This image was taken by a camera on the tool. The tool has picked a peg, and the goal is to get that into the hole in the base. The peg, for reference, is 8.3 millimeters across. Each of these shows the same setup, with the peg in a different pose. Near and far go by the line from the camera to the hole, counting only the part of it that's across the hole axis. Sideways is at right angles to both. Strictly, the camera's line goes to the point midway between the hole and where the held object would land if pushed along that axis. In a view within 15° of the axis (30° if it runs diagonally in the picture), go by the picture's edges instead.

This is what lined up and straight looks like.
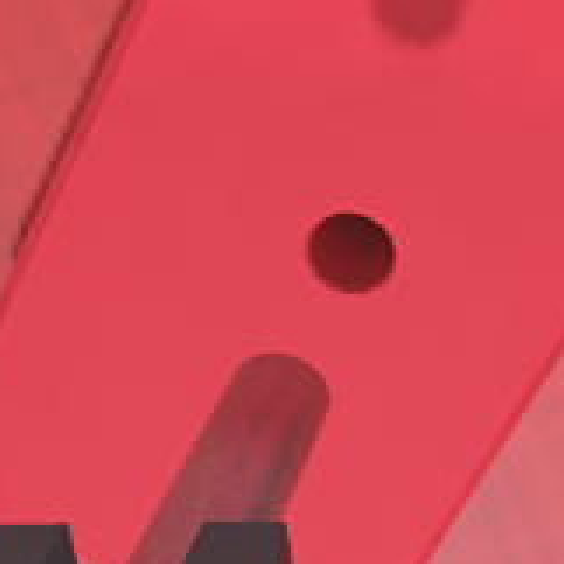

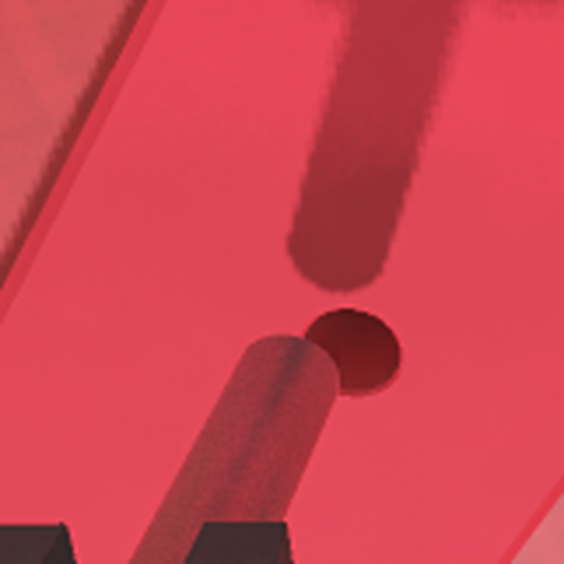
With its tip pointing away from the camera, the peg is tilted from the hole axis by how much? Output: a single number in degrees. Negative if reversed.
-2
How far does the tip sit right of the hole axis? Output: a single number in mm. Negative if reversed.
-3.8
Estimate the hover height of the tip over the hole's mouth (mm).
8.0 mm

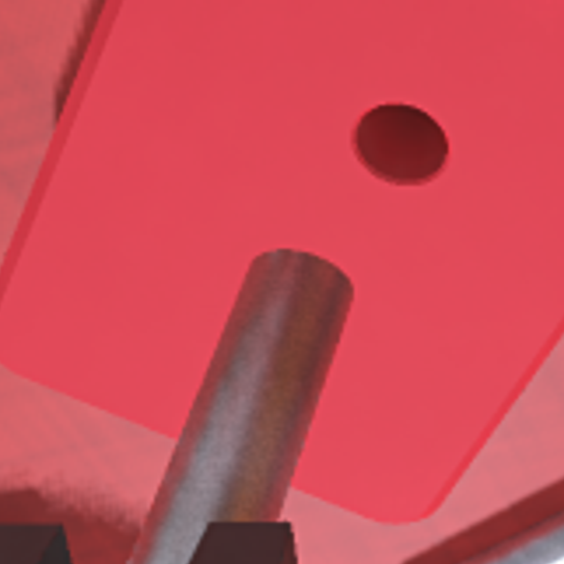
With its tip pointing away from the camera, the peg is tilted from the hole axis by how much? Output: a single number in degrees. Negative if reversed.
-12
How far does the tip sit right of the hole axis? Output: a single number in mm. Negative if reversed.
-3.1
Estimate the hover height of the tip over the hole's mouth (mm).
23.6 mm

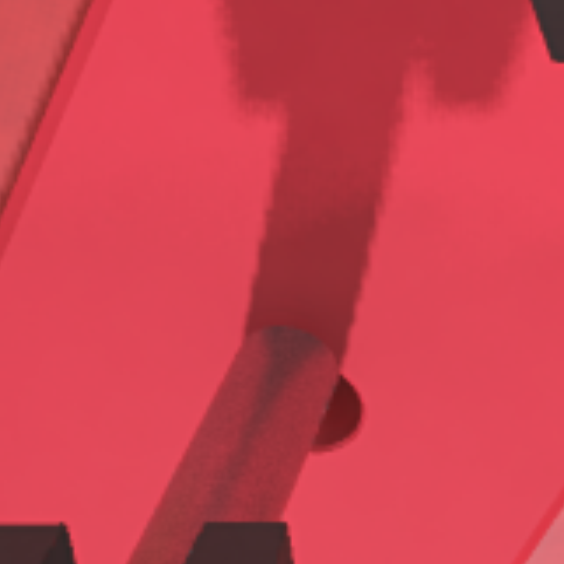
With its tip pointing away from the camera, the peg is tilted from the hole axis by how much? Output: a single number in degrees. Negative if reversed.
-3
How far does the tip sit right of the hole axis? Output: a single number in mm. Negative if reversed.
-2.9
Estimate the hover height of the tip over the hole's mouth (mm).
1.0 mm

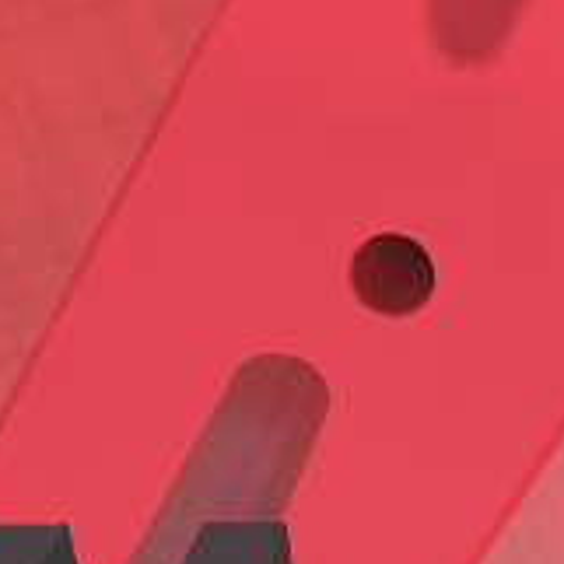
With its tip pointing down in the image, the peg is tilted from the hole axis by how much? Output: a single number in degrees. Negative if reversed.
-9
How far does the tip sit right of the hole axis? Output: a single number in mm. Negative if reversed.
-1.0
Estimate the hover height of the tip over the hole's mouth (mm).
28.1 mm

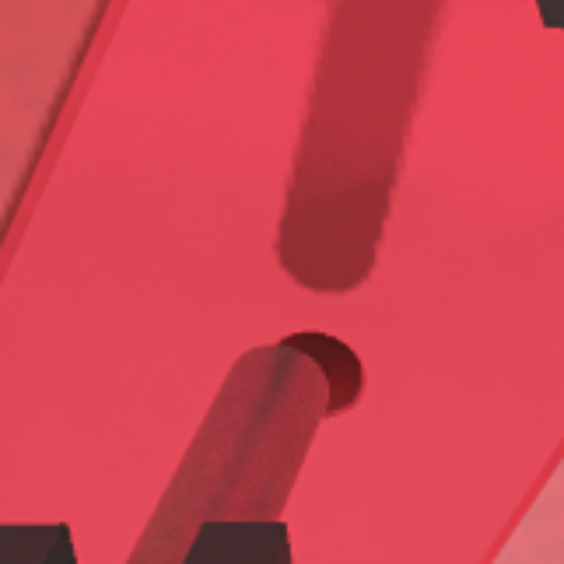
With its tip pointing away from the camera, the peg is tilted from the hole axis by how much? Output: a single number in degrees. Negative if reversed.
0
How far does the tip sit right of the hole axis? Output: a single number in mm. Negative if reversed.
-2.2
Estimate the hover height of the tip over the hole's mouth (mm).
8.5 mm

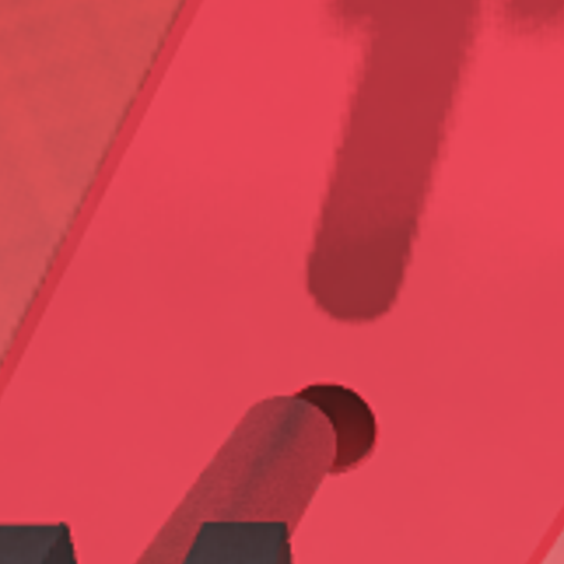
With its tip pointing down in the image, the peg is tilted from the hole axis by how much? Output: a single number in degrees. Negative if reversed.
0
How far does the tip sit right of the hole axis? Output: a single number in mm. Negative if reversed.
-0.3
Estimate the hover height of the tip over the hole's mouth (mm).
10.9 mm

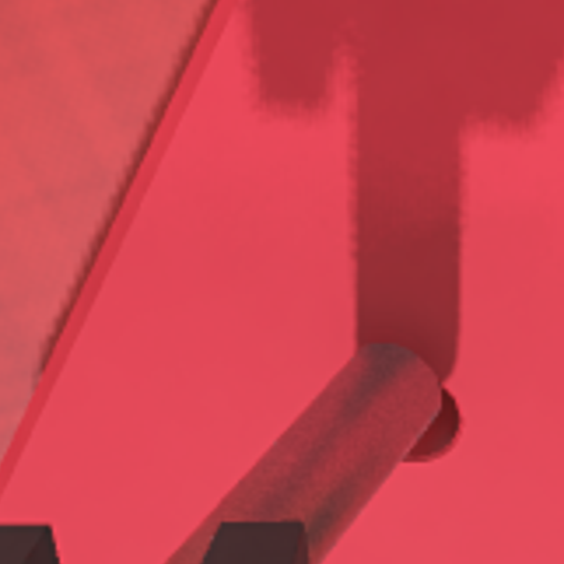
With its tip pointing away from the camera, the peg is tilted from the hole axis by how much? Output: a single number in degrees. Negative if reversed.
-8
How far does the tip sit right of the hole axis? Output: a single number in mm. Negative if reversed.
-2.0
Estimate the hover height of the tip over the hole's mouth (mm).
1.8 mm
